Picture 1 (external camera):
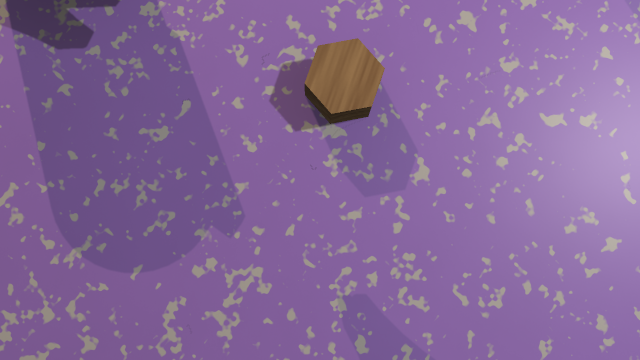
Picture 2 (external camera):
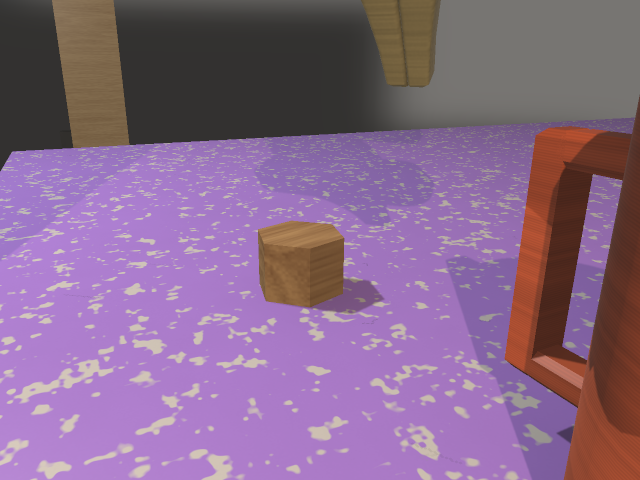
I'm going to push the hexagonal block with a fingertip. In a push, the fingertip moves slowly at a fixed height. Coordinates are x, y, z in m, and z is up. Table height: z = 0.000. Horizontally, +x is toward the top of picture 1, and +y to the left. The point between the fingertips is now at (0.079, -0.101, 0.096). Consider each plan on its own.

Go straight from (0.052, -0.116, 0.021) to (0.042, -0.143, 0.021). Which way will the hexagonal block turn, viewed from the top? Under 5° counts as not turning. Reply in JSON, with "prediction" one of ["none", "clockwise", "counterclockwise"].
{"prediction": "counterclockwise"}

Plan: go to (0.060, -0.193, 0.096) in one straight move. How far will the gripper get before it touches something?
All the way

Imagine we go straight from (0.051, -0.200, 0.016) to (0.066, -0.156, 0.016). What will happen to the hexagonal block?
It slides, and turns counterclockwise by about 25° (seen from above).

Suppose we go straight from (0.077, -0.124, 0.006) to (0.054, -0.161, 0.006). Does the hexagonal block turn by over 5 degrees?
Yes

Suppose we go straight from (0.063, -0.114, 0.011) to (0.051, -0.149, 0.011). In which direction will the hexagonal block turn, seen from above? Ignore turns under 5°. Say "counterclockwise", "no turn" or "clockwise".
no turn

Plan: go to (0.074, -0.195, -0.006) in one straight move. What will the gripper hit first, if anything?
The table

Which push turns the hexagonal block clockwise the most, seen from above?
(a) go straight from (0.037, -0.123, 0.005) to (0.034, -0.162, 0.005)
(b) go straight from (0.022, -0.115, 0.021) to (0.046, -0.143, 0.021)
(b)
